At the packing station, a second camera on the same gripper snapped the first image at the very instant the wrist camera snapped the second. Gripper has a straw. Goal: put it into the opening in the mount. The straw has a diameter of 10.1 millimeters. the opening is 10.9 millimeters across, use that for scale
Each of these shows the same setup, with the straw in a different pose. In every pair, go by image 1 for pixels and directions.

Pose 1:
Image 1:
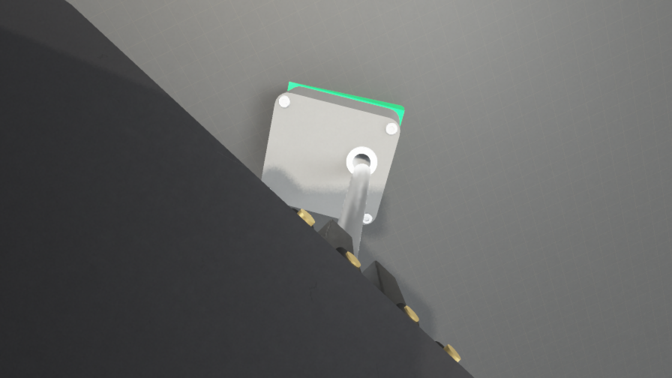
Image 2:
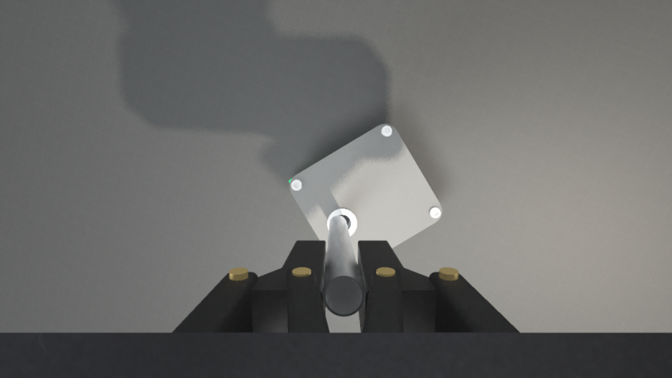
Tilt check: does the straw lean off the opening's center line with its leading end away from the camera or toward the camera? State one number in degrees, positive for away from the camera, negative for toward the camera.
+1
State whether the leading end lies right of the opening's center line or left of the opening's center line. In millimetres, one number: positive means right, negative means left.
+2
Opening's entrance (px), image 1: (361, 162)
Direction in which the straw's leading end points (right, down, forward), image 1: [0.12, -0.32, 0.94]

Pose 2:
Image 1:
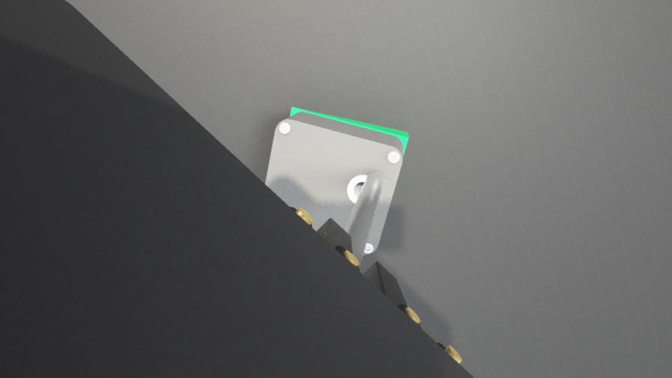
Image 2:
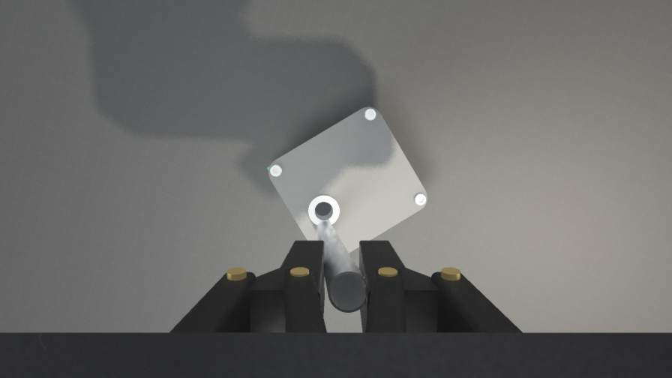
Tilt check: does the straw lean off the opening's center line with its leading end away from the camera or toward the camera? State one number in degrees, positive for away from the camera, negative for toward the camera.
-1
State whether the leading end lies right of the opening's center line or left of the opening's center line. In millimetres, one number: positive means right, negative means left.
+5
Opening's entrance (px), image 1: (362, 190)
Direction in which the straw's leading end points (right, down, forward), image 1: [0.18, -0.30, 0.94]

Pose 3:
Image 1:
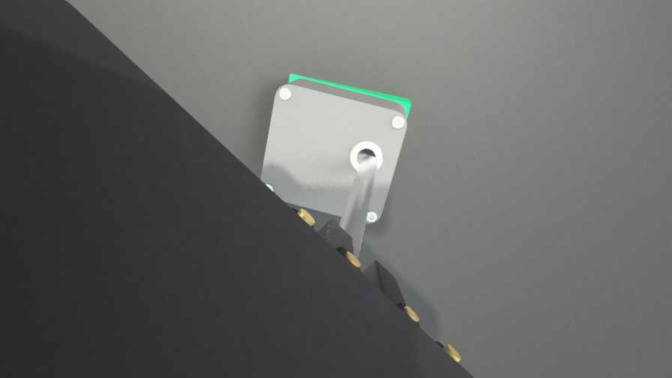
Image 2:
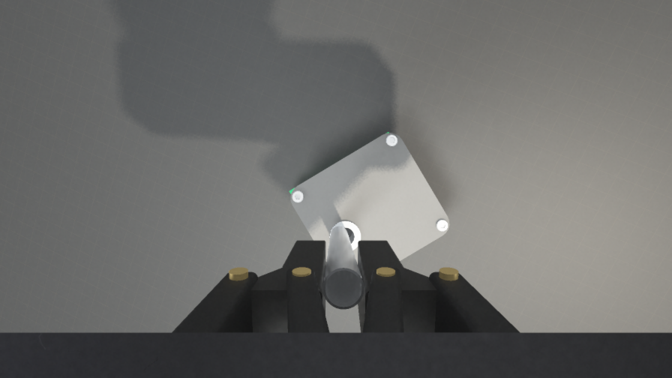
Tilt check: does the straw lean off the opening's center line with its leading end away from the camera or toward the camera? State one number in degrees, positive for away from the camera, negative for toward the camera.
-2
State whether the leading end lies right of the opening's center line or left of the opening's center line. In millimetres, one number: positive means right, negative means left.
+2
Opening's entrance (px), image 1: (366, 157)
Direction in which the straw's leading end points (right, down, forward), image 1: [0.16, -0.36, 0.92]

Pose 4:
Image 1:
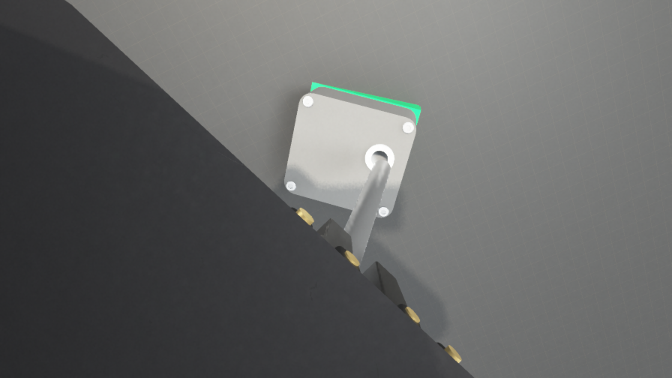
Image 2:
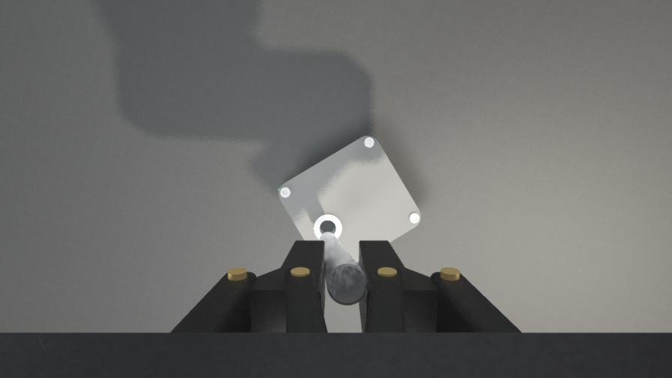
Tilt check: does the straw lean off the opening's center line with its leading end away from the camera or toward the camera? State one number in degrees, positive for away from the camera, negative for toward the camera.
-1
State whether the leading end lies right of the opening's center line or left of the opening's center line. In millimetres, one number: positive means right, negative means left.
+3
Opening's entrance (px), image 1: (379, 158)
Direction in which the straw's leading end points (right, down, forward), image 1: [0.21, -0.34, 0.91]
